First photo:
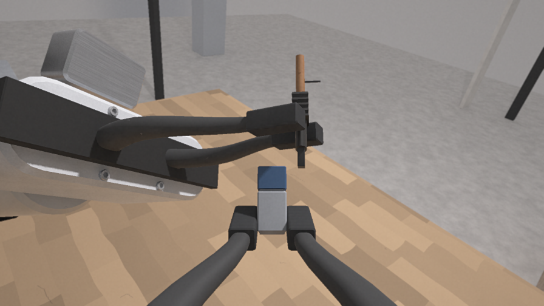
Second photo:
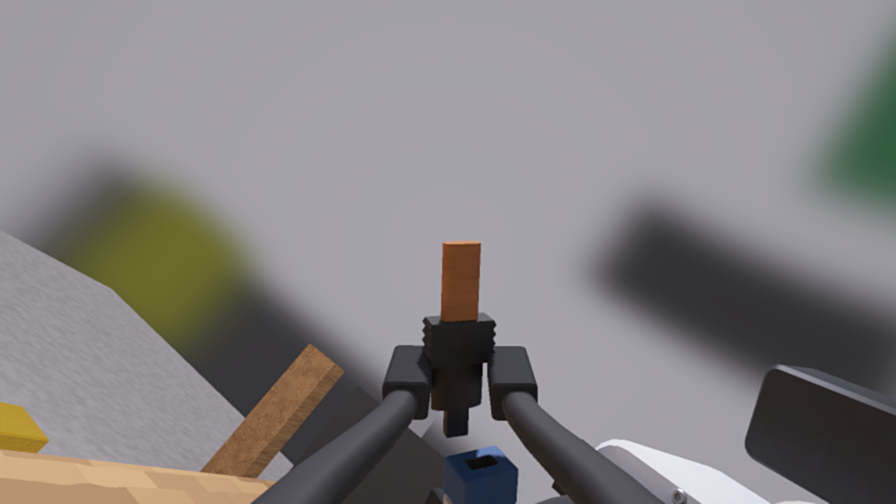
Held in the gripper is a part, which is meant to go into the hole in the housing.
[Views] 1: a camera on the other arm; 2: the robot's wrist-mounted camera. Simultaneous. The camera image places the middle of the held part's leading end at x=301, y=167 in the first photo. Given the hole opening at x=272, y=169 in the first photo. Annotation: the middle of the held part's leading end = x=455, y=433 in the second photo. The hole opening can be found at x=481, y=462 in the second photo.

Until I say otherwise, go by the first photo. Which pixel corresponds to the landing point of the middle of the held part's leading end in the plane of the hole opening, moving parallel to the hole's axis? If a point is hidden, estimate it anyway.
x=301, y=169

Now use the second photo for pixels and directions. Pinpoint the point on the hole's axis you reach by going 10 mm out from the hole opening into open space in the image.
x=483, y=419

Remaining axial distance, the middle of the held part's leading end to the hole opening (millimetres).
1 mm

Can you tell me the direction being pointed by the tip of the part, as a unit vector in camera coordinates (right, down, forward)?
[-0.03, 0.98, 0.19]

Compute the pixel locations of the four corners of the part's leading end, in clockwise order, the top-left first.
x=442, y=432, x=464, y=429, x=468, y=435, x=446, y=438

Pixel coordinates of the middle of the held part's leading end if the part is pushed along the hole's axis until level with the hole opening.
x=455, y=437

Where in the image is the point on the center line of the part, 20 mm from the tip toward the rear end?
x=458, y=352

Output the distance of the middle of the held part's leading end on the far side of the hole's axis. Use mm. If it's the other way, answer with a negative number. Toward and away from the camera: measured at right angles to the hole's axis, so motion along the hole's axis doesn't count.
10

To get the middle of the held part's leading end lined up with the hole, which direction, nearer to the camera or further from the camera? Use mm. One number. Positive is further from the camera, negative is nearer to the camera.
-10

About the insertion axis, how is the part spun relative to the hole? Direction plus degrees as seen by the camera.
CW 6°

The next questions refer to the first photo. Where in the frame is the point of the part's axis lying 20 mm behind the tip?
x=300, y=117

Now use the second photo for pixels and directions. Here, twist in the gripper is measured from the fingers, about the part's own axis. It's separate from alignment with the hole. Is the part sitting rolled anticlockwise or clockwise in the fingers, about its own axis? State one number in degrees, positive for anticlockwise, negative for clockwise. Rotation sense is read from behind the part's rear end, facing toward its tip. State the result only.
20

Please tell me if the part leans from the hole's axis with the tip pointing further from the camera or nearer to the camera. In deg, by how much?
0°

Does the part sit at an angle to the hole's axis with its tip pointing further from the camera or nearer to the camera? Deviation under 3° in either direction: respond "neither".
neither

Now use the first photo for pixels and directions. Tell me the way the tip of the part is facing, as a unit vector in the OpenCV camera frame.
[-0.01, 0.98, -0.22]
